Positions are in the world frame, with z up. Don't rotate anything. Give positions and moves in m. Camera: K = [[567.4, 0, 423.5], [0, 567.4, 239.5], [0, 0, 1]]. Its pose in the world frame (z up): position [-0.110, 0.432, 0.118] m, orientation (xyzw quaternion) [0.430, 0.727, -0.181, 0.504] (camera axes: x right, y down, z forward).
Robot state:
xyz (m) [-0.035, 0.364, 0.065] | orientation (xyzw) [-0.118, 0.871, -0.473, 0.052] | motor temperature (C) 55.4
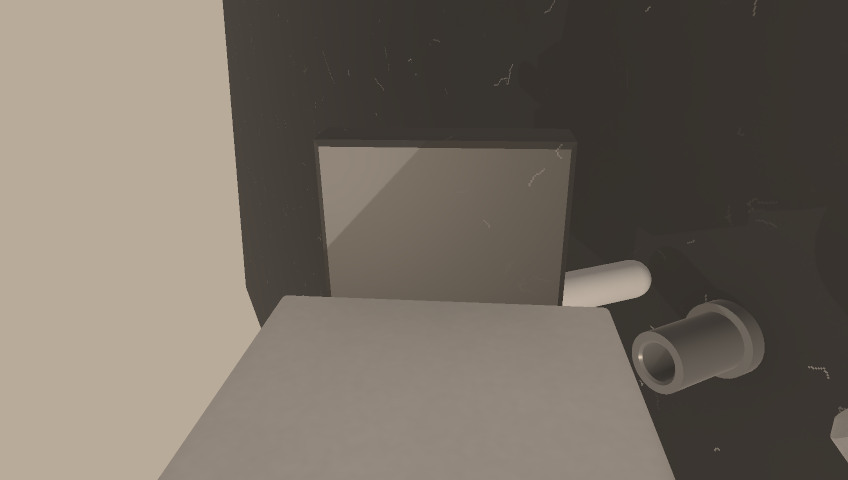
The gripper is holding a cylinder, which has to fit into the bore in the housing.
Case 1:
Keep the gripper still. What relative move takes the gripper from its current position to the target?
[0.000, 0.000, 0.000]
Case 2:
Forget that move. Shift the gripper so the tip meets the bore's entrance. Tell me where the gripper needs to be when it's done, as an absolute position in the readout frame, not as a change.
[-0.019, 0.375, 0.065]
